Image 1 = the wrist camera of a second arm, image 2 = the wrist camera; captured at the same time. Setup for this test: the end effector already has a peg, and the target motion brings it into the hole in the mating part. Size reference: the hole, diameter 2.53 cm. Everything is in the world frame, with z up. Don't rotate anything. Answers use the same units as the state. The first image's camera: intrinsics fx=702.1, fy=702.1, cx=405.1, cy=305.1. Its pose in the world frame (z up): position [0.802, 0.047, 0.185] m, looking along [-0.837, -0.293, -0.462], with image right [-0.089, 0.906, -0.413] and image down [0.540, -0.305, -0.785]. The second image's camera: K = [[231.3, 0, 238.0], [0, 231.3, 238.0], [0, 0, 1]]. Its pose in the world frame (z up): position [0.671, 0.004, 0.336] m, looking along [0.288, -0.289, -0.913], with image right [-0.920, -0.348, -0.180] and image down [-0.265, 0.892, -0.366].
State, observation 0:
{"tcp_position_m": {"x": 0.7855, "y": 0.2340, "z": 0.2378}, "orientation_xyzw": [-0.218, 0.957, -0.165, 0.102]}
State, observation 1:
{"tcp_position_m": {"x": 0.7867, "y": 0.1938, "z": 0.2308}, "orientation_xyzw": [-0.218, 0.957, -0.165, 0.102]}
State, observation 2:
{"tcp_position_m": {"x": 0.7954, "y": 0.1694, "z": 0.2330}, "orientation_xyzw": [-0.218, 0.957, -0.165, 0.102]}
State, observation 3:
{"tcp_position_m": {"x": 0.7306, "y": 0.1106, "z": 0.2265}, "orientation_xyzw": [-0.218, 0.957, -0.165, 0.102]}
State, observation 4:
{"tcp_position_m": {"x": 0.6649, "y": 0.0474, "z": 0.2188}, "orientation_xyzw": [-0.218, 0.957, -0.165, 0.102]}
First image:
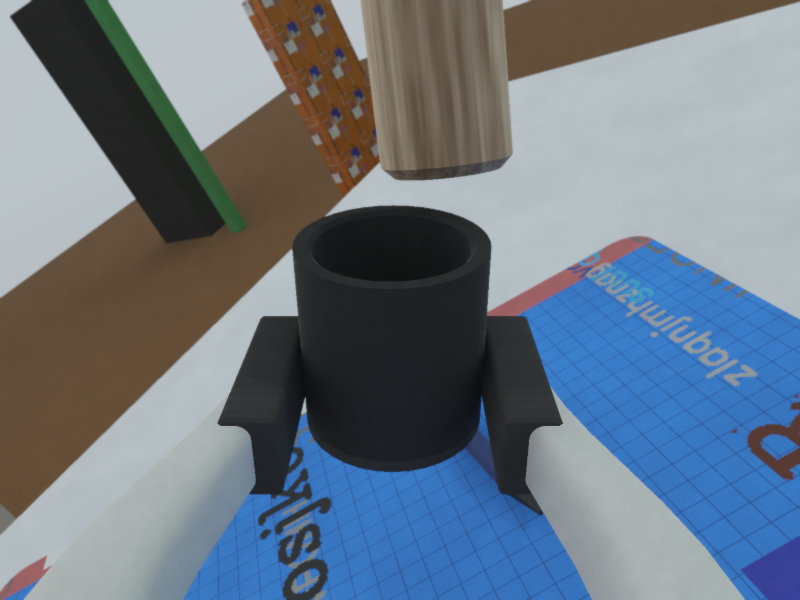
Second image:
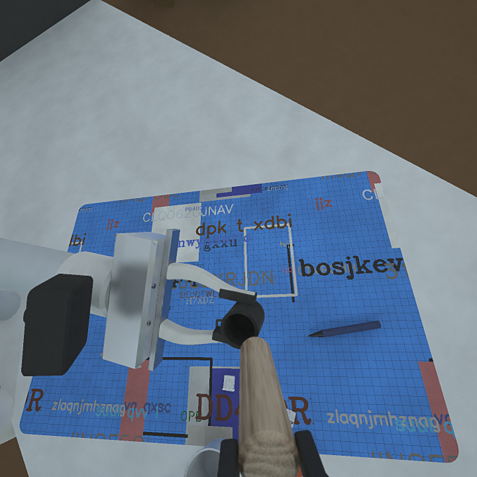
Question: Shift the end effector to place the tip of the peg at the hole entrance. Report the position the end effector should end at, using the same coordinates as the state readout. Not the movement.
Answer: {"x": 0.6820, "y": 0.0381, "z": 0.2174}
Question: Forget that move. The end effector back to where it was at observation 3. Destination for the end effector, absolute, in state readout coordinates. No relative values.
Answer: {"x": 0.7306, "y": 0.1106, "z": 0.2265}
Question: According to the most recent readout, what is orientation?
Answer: [-0.218, 0.957, -0.165, 0.102]
